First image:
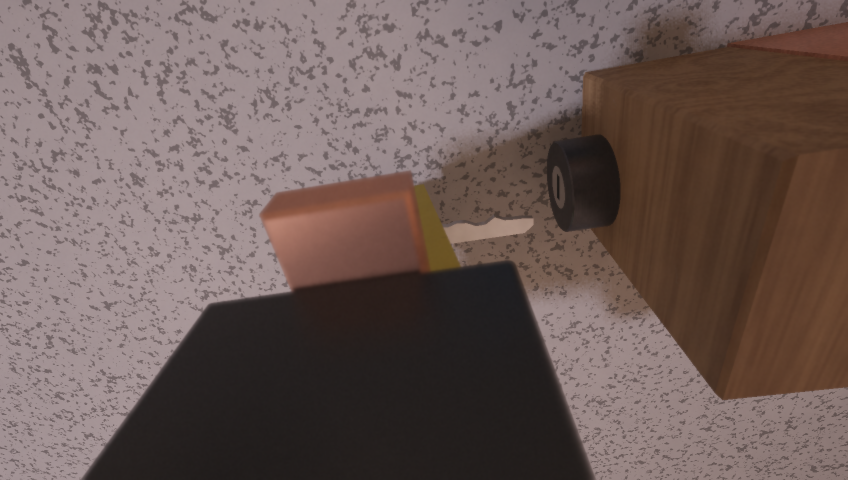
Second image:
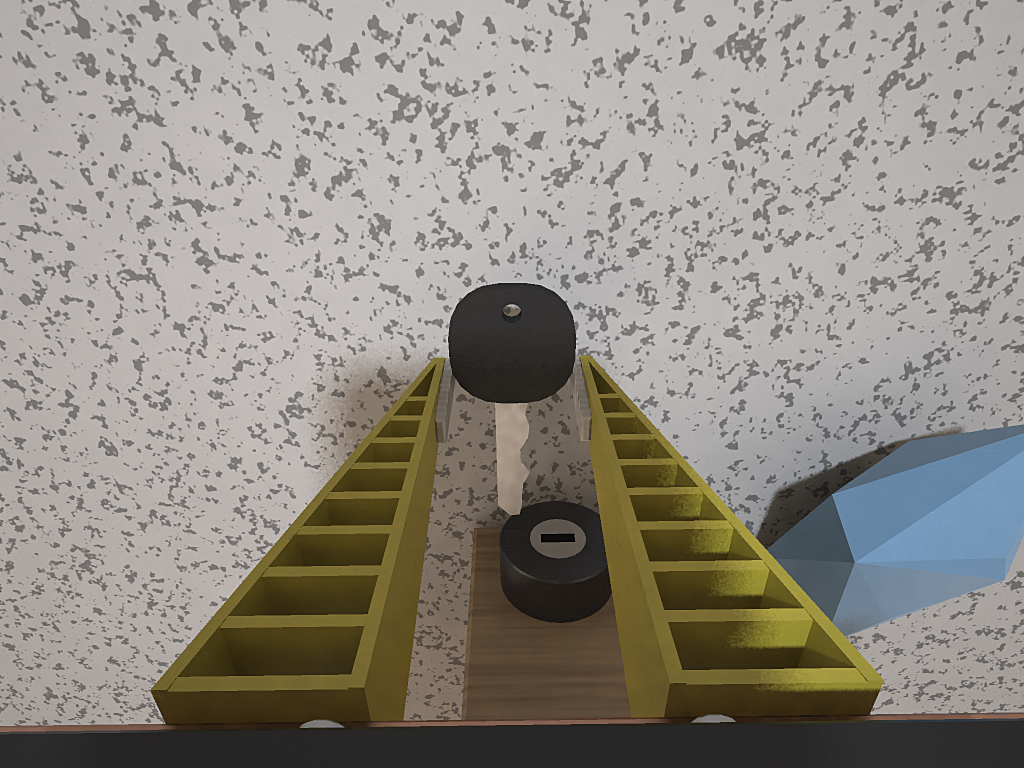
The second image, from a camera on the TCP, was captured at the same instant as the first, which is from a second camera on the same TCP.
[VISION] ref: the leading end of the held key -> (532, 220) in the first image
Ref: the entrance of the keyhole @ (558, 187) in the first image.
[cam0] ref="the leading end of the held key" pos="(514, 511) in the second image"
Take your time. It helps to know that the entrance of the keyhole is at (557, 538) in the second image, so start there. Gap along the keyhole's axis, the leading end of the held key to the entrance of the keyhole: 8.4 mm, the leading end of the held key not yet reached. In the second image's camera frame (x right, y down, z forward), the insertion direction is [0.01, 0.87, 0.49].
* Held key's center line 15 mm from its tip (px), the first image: (487, 226)
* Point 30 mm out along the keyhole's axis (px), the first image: (464, 201)
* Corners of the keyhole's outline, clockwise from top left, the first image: (557, 173), (559, 176), (559, 201), (557, 197)
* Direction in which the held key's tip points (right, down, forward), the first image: [0.99, -0.14, -0.09]
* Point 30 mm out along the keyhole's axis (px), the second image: (560, 436)
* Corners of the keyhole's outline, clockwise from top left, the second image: (540, 534), (574, 533), (575, 542), (541, 542)
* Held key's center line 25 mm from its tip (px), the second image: (513, 423)
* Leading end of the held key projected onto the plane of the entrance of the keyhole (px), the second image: (514, 537)
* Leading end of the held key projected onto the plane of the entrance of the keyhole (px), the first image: (558, 216)
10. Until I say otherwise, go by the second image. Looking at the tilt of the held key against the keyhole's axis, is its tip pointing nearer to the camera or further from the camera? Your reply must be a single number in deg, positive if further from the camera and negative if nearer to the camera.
0.0
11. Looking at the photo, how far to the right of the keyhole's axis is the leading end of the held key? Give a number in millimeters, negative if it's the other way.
-10.5
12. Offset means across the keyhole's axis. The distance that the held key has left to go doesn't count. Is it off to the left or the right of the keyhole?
left
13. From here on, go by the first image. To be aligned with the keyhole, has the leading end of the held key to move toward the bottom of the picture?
No
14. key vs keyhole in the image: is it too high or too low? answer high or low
low
